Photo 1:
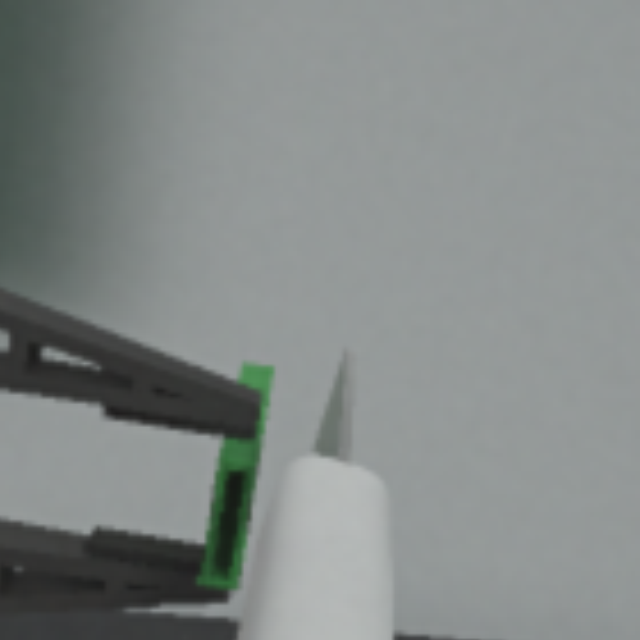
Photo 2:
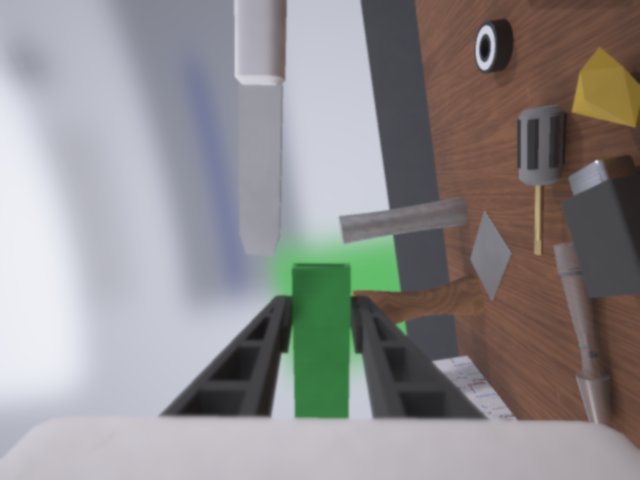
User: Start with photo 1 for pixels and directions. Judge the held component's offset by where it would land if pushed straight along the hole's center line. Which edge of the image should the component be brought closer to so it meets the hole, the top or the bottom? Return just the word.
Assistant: bottom
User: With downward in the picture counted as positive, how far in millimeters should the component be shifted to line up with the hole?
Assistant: +21 mm
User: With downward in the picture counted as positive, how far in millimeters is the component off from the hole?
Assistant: -21 mm
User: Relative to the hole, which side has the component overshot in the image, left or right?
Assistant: Right
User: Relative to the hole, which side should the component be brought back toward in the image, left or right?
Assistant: Left
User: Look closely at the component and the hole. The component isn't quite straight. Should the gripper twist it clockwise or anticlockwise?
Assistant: anticlockwise
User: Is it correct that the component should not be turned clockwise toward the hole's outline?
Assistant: Yes
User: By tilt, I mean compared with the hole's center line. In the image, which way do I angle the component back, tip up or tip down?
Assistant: Tip down
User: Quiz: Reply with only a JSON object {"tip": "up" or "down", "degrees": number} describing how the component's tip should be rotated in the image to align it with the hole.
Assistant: {"tip": "down", "degrees": 2}
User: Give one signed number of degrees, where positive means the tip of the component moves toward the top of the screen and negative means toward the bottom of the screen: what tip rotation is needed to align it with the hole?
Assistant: -2
